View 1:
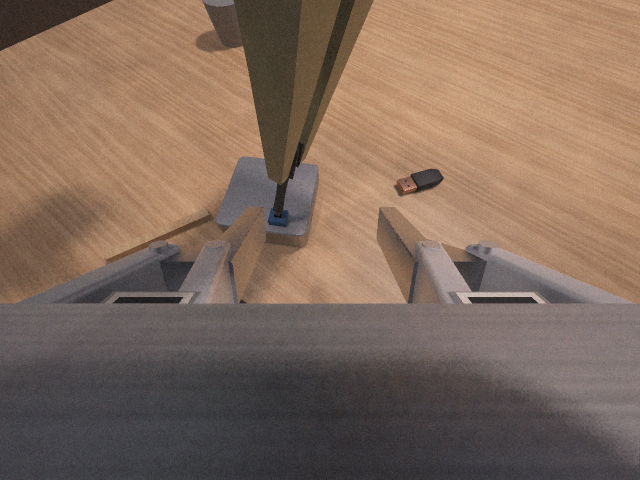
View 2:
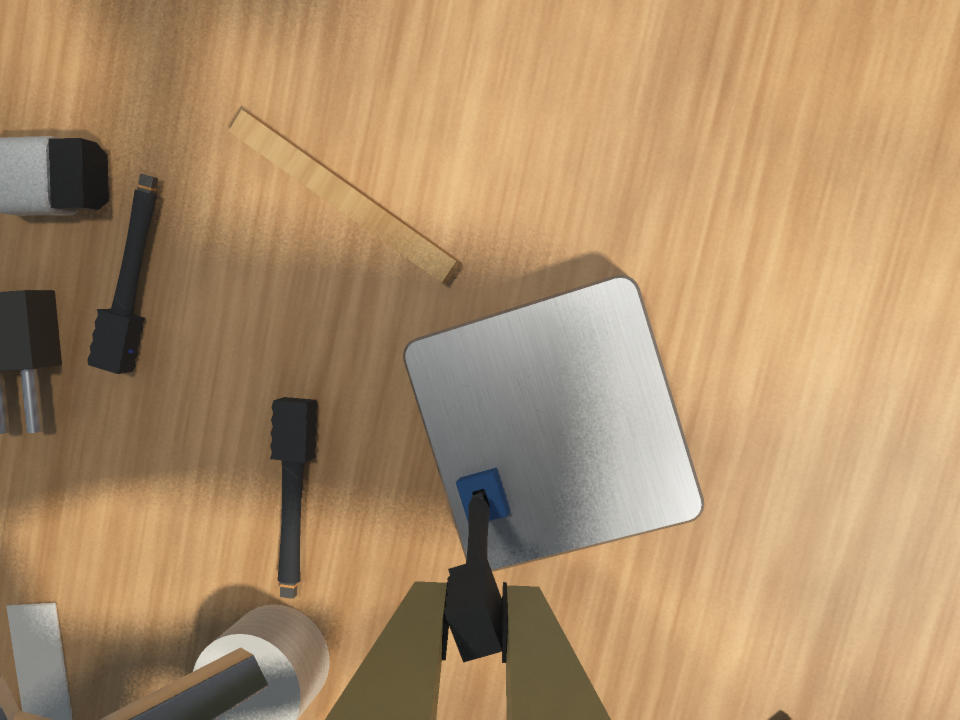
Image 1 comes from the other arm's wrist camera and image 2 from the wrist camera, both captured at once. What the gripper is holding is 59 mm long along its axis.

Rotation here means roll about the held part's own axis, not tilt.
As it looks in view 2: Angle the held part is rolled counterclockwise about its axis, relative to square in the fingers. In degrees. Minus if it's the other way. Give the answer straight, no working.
20.7
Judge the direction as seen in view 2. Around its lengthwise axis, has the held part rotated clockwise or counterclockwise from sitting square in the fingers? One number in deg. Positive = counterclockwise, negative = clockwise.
20.7
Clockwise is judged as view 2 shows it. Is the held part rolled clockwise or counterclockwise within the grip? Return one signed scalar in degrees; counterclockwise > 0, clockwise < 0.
20.7
